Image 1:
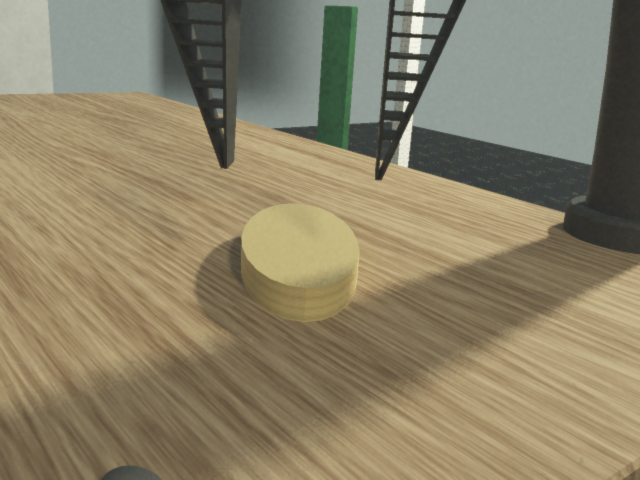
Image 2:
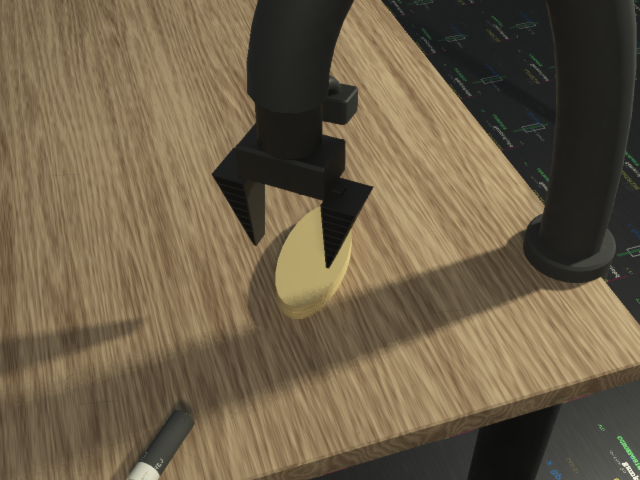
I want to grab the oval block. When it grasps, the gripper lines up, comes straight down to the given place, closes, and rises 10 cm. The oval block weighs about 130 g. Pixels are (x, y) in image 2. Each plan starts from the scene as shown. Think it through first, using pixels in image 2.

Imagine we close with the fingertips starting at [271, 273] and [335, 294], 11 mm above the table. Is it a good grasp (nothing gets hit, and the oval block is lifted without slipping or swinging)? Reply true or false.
Way in: clear.
The fingers overlap it by 7 mm from their tips.
Width at the pads: 61 mm
Once gripped, the pads press on it about 10° from head-on.
Weight: about 130 g
Center of mass: [314, 258], 38 mm horizontally from the middle of where it's gripped
The pads can hold that.
Answer: true

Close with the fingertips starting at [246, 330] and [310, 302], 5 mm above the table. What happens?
Way in: a finger hits the oval block at [306, 287].
Answer: A finger hits the oval block on the way in.

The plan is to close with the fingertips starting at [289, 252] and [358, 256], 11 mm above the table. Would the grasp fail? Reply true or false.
Way in: a finger hits the oval block at [288, 253].
Answer: true

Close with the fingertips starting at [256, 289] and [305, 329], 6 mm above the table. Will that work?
Way in: clear.
The fingers overlap it by 12 mm from their tips.
They only catch its edge, so the first finger pushes it aside.
Answer: No

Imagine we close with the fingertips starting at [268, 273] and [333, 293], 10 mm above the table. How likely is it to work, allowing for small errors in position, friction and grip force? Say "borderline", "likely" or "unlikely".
Way in: clear.
The fingers overlap it by 8 mm from their tips.
Width at the pads: 61 mm
Once gripped, the pads press on it about 10° from head-on.
Weight: about 130 g
Center of mass: [314, 258], 38 mm horizontally from the middle of where it's gripped
The pads can hold that.
Answer: likely

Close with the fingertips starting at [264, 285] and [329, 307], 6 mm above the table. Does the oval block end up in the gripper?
Way in: clear.
The fingers overlap it by 12 mm from their tips.
Width at the pads: 55 mm
Once gripped, the pads press on it about 20° from head-on.
Weight: about 130 g
Center of mass: [314, 258], 52 mm horizontally from the middle of where it's gripped
The pads can hold that.
Answer: Yes
